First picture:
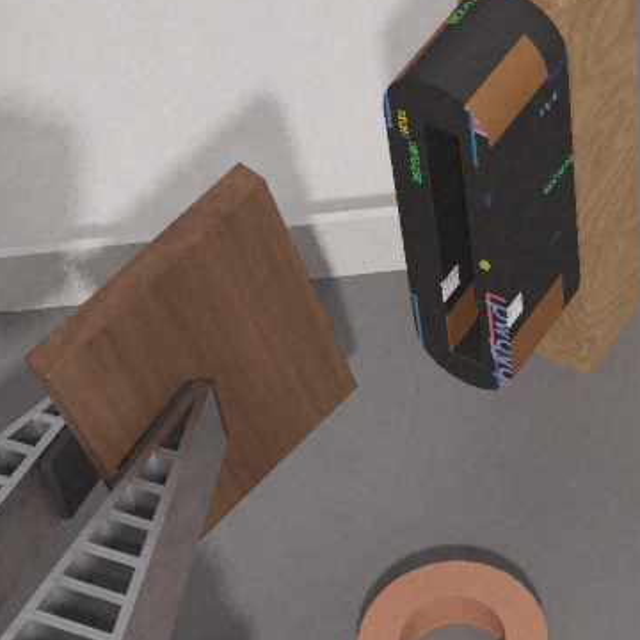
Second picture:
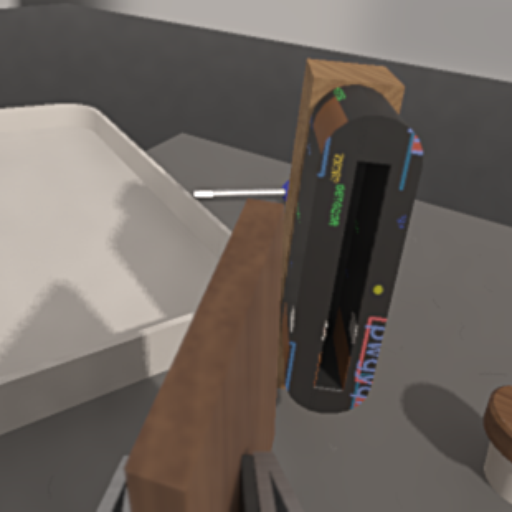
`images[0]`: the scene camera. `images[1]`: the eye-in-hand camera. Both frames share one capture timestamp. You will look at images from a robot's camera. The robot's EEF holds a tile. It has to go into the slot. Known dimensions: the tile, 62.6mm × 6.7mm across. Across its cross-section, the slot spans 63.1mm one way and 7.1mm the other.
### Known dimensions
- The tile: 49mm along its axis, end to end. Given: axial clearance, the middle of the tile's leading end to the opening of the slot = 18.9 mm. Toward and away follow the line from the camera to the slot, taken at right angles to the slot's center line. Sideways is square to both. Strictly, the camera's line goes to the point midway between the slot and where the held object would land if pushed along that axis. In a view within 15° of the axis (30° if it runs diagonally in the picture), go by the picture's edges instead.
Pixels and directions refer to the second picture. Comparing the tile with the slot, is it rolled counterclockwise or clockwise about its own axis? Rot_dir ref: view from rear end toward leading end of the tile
counterclockwise
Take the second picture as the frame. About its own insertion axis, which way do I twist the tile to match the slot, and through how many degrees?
Clockwise, through 5 degrees.
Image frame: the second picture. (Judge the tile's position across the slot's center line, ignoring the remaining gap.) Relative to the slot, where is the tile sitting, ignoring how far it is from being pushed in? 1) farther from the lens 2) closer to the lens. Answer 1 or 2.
2
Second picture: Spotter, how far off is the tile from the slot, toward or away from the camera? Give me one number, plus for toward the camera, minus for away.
+5.2 mm
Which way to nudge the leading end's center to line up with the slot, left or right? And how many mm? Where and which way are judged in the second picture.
19.9 mm right
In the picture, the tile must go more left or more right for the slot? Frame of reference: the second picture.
More right
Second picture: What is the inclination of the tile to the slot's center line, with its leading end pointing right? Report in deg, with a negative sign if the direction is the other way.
14
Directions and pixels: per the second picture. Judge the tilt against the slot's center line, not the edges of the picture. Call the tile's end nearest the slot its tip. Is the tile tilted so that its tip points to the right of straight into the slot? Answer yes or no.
yes
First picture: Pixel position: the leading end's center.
(302, 280)
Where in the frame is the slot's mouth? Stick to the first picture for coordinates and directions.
(454, 251)
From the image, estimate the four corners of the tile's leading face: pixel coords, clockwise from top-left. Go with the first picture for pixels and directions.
(239, 161), (265, 178), (358, 386), (334, 369)
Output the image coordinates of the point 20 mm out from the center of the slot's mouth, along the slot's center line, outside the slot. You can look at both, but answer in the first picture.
(394, 327)
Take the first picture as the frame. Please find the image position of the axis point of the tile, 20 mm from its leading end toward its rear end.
(222, 354)
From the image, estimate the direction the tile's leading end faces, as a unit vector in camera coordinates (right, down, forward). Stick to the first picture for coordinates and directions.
[0.67, -0.66, 0.34]
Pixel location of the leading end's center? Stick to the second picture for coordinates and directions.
(262, 329)
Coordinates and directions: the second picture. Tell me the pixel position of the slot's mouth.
(349, 285)
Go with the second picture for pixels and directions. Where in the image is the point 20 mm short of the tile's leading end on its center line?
(236, 418)
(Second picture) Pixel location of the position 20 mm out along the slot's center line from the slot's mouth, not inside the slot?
(365, 347)
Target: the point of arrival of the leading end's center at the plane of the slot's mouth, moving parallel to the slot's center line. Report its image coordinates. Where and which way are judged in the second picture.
(262, 274)
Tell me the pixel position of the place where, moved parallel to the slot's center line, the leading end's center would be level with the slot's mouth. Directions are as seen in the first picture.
(359, 210)
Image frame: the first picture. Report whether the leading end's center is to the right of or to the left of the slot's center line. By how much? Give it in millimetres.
18.0 mm left
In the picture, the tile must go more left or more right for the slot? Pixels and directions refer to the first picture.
More right
